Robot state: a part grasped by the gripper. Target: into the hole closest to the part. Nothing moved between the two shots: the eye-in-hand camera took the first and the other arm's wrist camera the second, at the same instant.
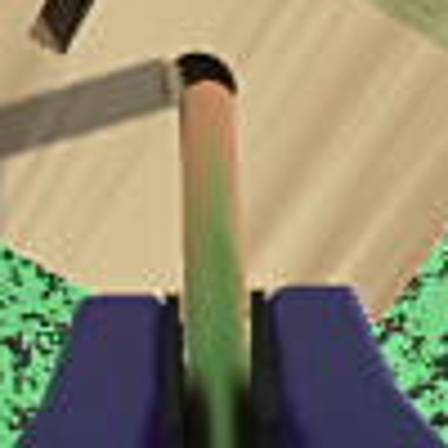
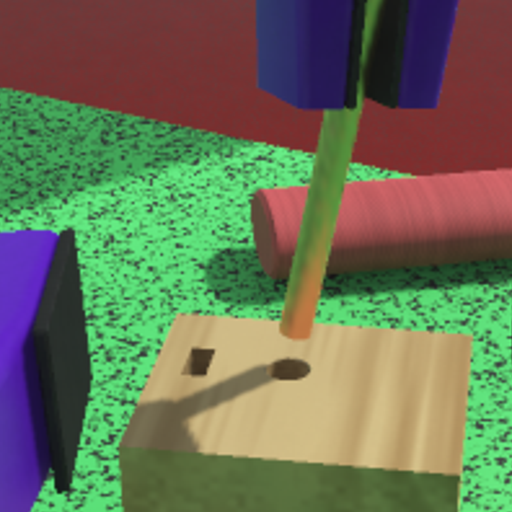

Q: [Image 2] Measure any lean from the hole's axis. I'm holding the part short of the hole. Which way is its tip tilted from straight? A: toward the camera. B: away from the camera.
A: B
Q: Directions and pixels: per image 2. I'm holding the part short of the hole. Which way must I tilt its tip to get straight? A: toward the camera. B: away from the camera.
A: A
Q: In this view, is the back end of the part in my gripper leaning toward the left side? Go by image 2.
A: No
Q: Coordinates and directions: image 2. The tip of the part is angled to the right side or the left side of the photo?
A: It is angled to the left side.
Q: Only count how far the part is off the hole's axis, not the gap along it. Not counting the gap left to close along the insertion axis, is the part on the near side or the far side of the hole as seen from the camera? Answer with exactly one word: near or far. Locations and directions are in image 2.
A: far
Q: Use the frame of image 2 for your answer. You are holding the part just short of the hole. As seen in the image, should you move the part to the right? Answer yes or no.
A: No
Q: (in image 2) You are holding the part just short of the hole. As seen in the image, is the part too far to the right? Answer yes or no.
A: Yes
